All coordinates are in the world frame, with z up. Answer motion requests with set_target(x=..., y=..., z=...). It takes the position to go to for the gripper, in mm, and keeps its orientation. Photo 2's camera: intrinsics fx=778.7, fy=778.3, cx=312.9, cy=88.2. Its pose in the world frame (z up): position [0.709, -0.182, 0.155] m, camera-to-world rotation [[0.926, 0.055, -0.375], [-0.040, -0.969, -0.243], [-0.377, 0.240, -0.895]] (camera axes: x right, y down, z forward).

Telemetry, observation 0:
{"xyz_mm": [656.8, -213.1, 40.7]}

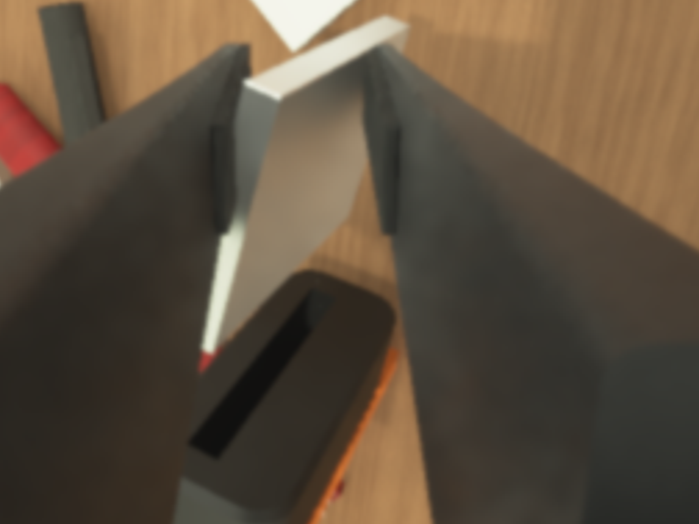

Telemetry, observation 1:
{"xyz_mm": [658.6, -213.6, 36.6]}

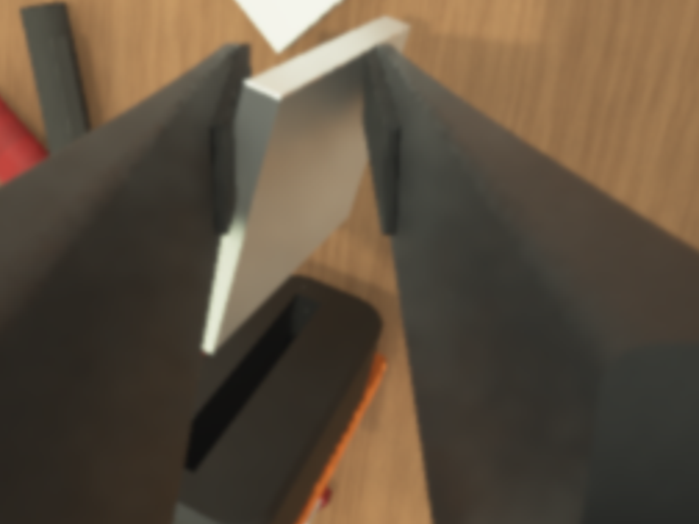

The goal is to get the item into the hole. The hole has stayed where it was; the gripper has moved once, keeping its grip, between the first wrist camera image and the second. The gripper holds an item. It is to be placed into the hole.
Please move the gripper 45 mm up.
set_target(x=658.6, y=-213.6, z=81.6)
